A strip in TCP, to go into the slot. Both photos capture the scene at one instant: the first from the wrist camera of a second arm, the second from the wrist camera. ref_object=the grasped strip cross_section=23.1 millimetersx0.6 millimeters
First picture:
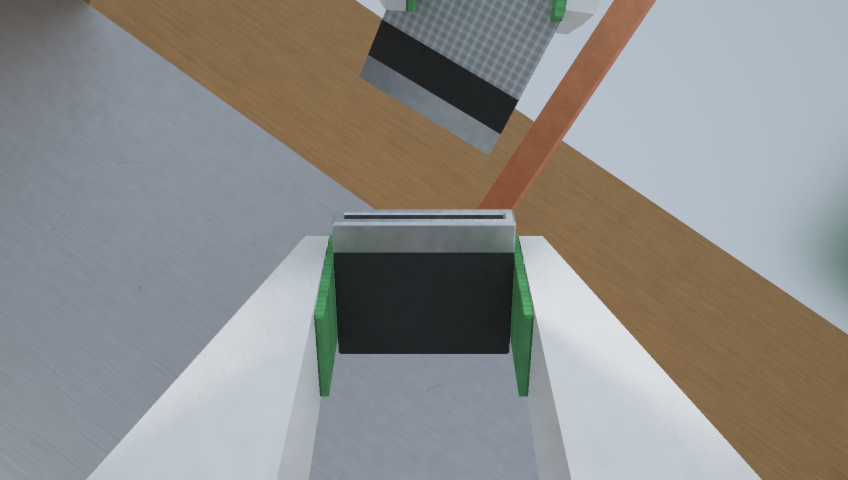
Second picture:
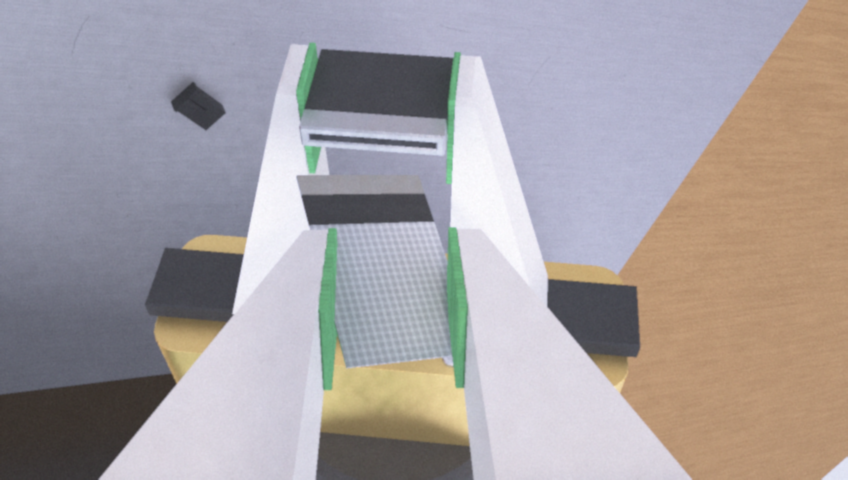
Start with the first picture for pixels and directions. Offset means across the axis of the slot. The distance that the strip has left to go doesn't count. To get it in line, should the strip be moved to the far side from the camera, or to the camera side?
To the camera side, 5.4 mm.

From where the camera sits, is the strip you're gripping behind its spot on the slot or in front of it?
Behind

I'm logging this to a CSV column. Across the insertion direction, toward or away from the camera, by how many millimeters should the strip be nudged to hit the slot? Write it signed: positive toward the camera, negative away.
5.4

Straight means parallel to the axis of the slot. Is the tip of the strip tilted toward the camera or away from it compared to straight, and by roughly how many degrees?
Away from the camera, 12°

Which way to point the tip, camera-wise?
Toward the camera.

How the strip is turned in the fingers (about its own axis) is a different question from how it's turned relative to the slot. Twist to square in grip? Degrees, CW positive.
-22°

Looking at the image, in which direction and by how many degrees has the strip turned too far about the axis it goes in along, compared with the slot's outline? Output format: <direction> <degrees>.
clockwise 22

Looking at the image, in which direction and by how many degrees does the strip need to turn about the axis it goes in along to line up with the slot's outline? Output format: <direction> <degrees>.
counterclockwise 22

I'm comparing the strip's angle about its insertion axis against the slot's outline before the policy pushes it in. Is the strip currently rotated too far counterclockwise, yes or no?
No.

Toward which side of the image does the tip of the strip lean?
Left
